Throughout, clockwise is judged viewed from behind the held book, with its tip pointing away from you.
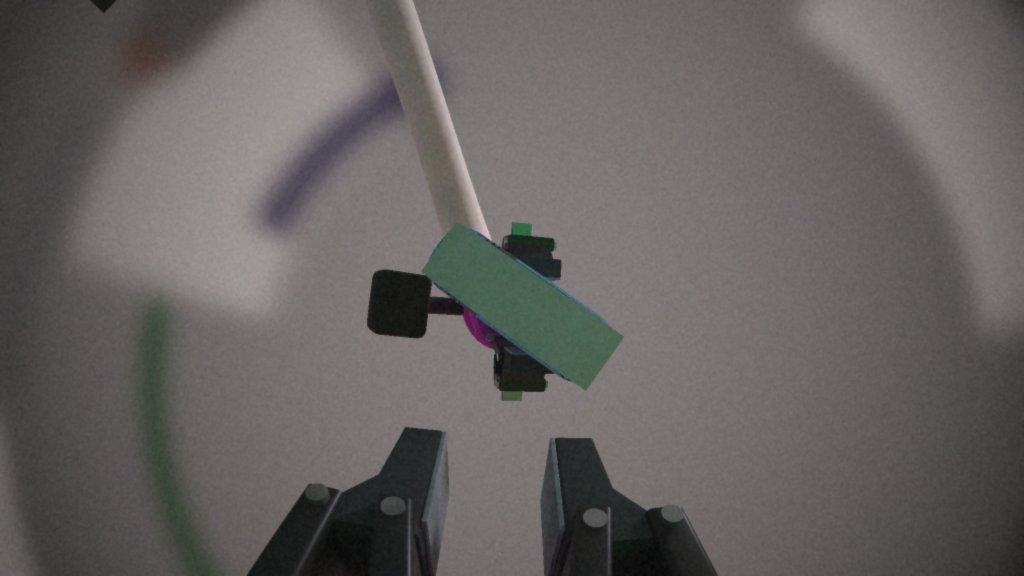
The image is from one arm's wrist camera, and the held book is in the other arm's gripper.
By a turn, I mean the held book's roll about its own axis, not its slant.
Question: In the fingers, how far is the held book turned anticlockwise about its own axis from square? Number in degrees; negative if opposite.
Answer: 32
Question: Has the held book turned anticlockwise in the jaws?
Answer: Yes
